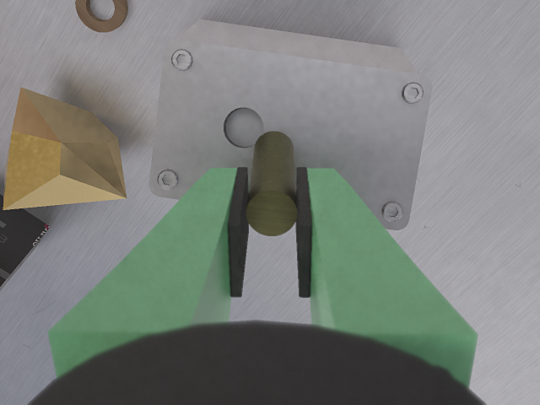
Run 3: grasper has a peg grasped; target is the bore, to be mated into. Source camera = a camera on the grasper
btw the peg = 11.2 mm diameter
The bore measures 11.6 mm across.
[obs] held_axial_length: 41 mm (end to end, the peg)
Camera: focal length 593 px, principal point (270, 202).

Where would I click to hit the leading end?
(273, 150)
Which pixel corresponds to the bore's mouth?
(243, 127)
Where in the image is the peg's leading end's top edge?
(273, 131)
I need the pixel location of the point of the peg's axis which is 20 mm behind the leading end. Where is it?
(273, 176)
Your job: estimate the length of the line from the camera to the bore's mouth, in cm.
17.2 cm
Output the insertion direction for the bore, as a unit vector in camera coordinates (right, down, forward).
[0.01, -0.13, 0.99]
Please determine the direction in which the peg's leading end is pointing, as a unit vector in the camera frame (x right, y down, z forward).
[0.02, -0.42, 0.91]
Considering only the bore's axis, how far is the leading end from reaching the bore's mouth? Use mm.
Hard to tell when looking along the axis: roughly 0 to 13 mm. A side view would help.
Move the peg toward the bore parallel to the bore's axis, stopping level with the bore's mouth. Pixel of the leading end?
(274, 149)
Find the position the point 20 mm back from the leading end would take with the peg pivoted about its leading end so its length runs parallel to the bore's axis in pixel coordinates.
(273, 153)
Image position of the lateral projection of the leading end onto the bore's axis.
(242, 127)
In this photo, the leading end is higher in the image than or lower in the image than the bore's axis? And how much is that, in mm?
6.2 mm lower
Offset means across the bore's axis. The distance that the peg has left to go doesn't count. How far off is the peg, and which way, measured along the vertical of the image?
6.2 mm toward the bottom
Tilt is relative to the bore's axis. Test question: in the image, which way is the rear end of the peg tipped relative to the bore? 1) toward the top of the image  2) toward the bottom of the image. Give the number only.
2
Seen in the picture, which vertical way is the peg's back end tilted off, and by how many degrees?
Down, 17°
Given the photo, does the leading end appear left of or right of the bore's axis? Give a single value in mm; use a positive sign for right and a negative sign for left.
8.8
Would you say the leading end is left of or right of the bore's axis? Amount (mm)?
8.8 mm right
